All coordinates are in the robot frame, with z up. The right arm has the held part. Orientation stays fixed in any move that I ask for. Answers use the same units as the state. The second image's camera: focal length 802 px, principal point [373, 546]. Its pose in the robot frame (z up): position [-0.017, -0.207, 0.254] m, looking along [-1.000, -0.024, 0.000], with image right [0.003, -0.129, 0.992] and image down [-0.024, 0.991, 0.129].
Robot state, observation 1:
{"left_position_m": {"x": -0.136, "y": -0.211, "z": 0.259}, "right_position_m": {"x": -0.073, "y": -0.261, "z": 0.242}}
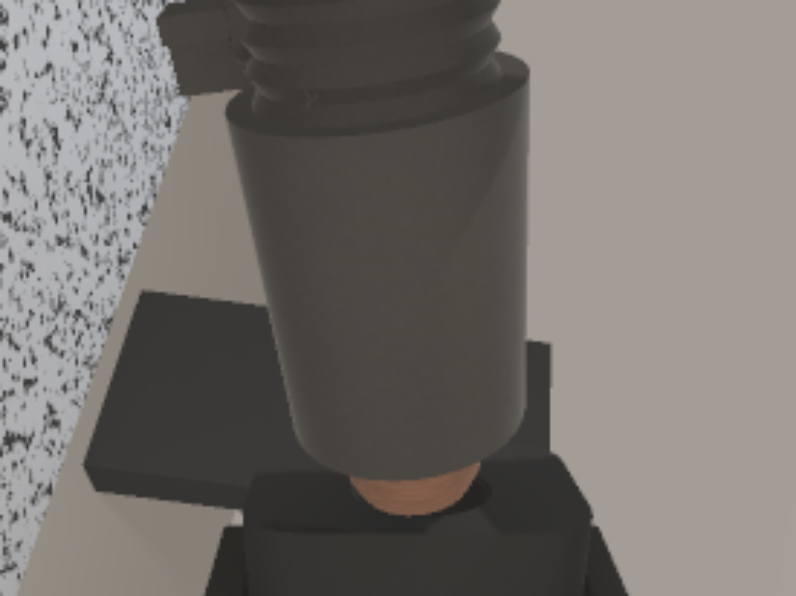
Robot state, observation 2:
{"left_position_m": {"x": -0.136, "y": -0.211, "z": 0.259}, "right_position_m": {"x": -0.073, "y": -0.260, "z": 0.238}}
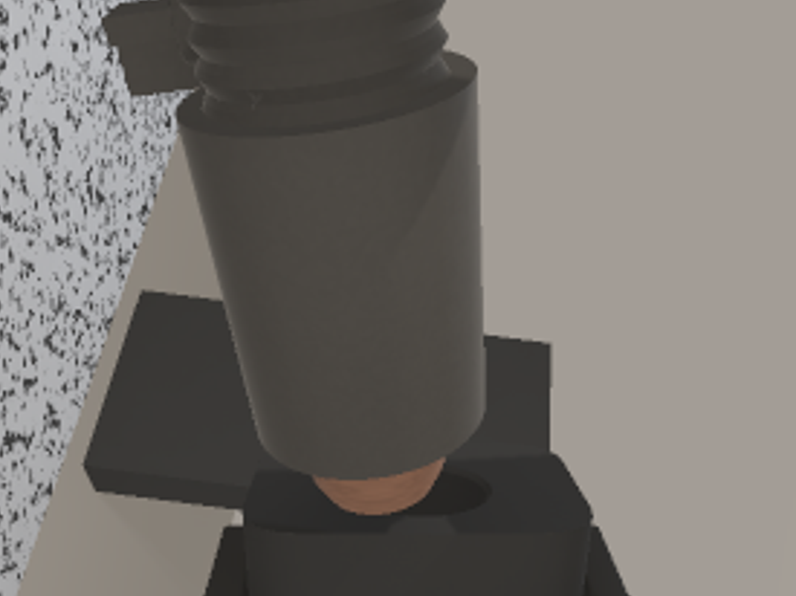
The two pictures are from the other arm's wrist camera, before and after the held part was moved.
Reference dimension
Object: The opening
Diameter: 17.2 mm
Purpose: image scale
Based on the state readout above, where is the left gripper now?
{"x": -0.136, "y": -0.211, "z": 0.259}
